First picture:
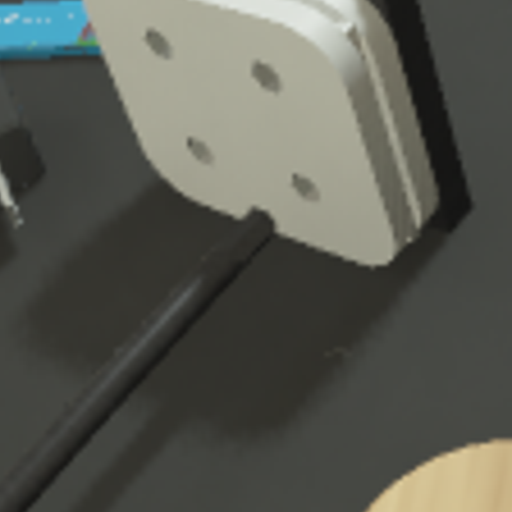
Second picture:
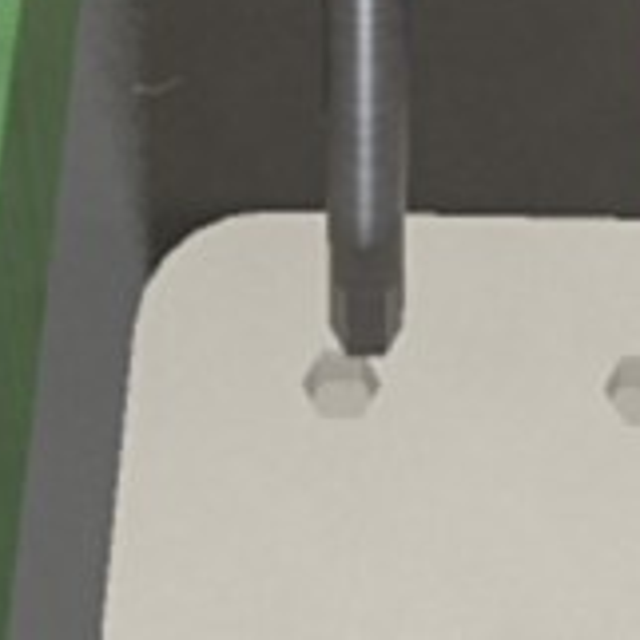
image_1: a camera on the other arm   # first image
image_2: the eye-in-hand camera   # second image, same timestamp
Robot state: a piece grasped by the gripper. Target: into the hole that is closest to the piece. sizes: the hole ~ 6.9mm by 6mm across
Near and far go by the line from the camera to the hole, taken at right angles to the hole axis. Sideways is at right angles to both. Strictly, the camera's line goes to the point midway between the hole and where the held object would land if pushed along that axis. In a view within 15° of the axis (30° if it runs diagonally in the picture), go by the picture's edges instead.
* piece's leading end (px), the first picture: (265, 219)
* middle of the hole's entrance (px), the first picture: (306, 188)
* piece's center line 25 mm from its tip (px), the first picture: (172, 319)
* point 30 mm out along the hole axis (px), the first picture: (196, 307)
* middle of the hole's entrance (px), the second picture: (341, 383)
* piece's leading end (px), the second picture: (366, 327)
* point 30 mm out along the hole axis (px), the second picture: (338, 179)
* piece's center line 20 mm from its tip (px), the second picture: (366, 188)
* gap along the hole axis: 0.9 cm
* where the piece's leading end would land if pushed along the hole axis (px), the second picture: (366, 384)
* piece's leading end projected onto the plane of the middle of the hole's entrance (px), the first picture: (296, 185)

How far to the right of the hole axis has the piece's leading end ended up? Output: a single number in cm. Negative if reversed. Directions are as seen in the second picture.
0.2

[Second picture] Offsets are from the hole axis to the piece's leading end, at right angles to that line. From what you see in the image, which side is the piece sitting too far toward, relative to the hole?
The right

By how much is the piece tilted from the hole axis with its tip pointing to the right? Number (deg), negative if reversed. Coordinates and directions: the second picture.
0
